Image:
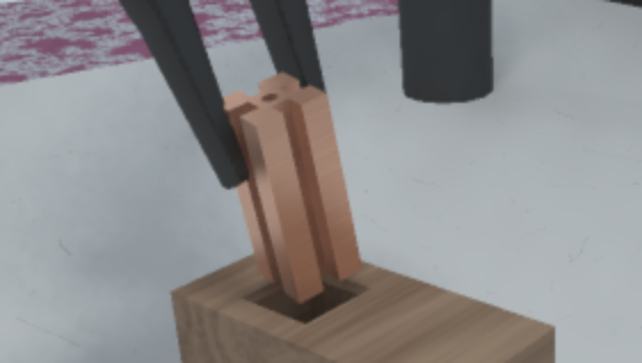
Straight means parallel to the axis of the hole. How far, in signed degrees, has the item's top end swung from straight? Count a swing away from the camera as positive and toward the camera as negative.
-9.0°

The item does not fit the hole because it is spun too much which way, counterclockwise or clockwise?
clockwise

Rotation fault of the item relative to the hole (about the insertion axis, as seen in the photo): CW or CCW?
CW

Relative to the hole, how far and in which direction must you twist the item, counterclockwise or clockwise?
Twist it 11.8° counterclockwise.

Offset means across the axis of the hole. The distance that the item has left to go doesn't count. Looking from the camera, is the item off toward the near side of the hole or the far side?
Far side

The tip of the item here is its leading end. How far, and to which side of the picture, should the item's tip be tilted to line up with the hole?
6.6° to the left

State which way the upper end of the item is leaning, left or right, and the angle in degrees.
Left, 6.6 degrees

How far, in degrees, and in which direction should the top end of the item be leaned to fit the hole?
6.6° to the right

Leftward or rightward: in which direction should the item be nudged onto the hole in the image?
Leftward

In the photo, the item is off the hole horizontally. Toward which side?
The right side

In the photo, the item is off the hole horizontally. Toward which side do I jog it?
The left side
